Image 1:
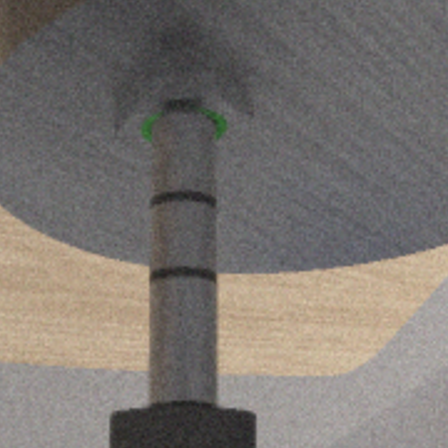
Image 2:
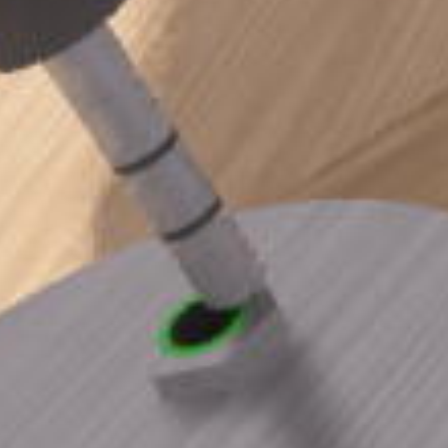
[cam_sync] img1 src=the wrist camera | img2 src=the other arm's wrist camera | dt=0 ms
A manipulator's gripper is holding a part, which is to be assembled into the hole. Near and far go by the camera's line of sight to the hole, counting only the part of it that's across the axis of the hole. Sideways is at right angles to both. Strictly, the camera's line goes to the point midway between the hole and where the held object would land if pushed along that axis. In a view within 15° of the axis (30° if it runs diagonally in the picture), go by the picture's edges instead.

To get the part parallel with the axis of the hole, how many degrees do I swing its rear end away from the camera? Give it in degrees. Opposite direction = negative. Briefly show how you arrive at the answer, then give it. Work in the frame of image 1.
If it were straight, the part would be seen about 62° from end-on
It's seen about 66° from end-on
Its rear end leans 66 - 62 = 4° away from the camera, so its tip points toward the camera
=> -4
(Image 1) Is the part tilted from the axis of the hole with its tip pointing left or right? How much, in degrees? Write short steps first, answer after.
Tip at [183, 117]
30 mm back along its center line: [183, 416]
If it were straight, that would be at [203, 411]
The difference has a component of 20.8 px left
At about 11.21 px/mm, that's 20.8 / 11.21 = 1.9 mm
Its rear end leans asin(1.9 / 30) = 4° that way, so its tip points right
=> right, 4°
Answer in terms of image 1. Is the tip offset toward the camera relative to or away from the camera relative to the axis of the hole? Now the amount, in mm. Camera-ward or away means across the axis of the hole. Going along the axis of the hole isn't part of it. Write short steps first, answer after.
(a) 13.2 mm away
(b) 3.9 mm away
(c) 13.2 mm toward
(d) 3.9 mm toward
Image 1: tip at [183, 117], hole at [184, 128]
Image 2: tip at [240, 293], hole at [204, 320]
Let g be the gap along the axis, d the offset away from image 1's camera, and s the offset to the right in image 1
s ≈ 0.0 mm
In image 1 it looks -1.1 mm out along the axis: 0.89 g + 0.46 d = -1.1
In image 2 it looks 3.9 mm across the axis (right is positive): -0.99 d - 0.11 s = 3.9
Solving: g = 0.8 mm, d = -3.9 mm
=> d
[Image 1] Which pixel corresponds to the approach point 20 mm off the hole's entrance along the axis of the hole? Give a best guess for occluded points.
[196, 311]
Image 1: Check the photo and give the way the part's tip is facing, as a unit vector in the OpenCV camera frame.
[0.01, -0.84, 0.54]
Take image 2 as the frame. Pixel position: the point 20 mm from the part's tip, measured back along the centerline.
[125, 119]
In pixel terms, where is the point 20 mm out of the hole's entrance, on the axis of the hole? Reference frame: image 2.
[104, 145]
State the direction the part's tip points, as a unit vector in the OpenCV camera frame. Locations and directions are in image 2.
[0.45, 0.81, 0.38]
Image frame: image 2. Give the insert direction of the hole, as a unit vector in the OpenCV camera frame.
[0.36, 0.83, 0.43]
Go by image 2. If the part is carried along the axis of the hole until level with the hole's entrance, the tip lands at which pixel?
[243, 299]
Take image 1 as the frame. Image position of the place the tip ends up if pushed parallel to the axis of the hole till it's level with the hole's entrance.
[183, 110]
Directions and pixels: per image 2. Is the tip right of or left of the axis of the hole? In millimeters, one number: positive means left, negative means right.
-3.9
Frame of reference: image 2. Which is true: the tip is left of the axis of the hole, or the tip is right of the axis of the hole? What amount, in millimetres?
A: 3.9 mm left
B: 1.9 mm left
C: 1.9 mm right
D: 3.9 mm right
D
